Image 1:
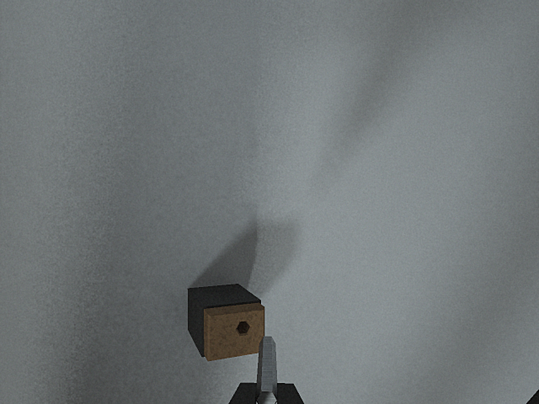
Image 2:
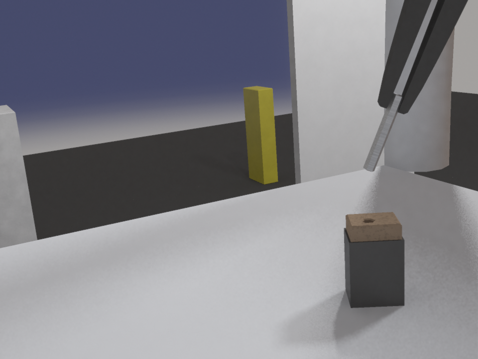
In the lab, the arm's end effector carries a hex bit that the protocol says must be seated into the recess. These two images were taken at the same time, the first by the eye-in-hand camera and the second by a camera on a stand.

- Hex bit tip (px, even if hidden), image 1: (267, 343)
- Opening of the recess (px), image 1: (243, 327)
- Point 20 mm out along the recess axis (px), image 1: (256, 341)
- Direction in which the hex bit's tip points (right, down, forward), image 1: [0.00, 0.01, 1.00]
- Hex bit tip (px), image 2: (368, 169)
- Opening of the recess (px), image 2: (368, 220)
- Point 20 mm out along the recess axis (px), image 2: (367, 190)
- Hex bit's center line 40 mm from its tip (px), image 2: (393, 107)
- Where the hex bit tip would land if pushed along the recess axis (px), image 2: (369, 222)
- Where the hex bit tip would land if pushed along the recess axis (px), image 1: (243, 319)

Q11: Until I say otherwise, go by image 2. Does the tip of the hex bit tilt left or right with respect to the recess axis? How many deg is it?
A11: Left, 22 degrees

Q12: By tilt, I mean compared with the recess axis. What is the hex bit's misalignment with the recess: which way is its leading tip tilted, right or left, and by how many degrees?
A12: Left, 22 degrees

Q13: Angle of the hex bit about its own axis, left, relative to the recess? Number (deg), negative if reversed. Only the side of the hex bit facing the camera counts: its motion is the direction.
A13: 1

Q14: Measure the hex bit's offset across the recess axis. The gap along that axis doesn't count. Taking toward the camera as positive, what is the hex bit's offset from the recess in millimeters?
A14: 4 mm

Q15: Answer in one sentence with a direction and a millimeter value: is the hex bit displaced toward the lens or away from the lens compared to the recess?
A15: It is displaced 4 mm toward the lens.
